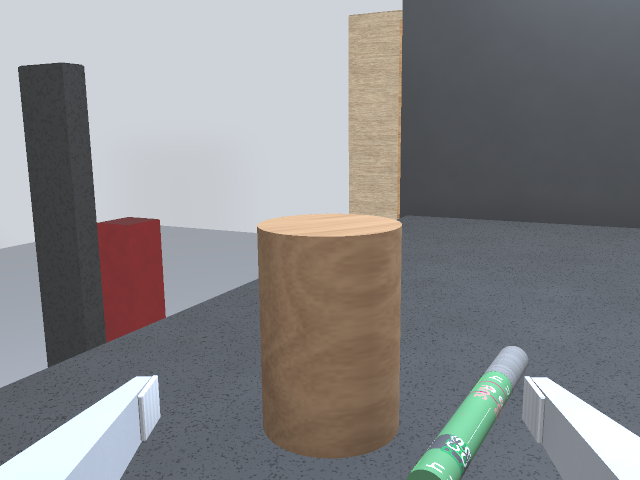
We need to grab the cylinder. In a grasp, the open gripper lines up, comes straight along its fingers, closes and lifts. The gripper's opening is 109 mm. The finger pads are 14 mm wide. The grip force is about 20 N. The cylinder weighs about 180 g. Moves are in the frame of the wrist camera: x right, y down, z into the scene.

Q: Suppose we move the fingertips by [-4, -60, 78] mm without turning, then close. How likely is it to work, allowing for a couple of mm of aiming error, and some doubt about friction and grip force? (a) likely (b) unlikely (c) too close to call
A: c

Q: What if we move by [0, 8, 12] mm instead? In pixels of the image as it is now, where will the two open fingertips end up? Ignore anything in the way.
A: [169, 411] and [509, 412]

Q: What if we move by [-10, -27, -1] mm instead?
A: [124, 306] and [488, 305]

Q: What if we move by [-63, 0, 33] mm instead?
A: [8, 372] and [313, 373]

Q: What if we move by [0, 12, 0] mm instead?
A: [159, 437] and [522, 439]
